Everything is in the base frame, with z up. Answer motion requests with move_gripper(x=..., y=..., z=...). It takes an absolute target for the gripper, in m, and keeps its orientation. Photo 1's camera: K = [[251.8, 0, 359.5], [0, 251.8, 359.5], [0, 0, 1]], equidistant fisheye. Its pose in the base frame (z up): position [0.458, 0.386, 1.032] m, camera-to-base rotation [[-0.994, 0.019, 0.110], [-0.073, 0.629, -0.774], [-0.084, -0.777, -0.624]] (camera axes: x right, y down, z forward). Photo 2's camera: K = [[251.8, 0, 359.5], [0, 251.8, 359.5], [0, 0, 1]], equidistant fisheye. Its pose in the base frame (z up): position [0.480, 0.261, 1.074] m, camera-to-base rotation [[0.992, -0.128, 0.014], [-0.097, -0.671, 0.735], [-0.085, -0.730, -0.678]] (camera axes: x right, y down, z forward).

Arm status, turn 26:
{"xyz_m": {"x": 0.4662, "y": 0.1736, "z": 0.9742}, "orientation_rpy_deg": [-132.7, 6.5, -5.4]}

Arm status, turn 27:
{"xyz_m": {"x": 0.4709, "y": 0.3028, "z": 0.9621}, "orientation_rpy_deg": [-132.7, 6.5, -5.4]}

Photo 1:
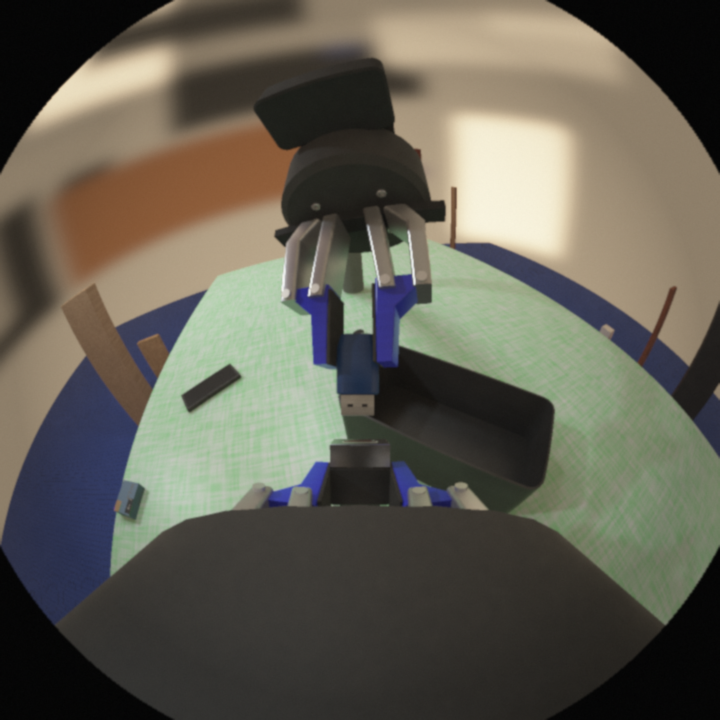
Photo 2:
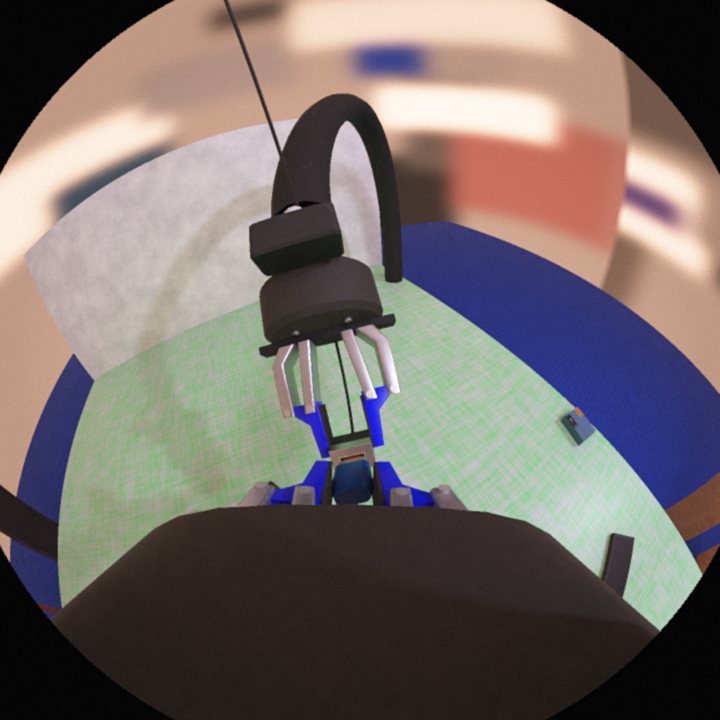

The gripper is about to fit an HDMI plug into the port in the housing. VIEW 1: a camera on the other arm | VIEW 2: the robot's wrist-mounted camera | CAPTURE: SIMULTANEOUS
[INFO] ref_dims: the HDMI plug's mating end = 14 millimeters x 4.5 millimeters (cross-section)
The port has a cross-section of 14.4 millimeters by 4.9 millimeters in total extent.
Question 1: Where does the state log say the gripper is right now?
{"x": 0.4709, "y": 0.3028, "z": 0.9621}
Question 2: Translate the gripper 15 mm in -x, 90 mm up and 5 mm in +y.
move_gripper(x=0.4559, y=0.3078, z=1.0521)
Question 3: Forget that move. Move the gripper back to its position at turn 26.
move_gripper(x=0.4662, y=0.1736, z=0.9742)
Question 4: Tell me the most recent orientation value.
[-132.7, 6.5, -5.4]
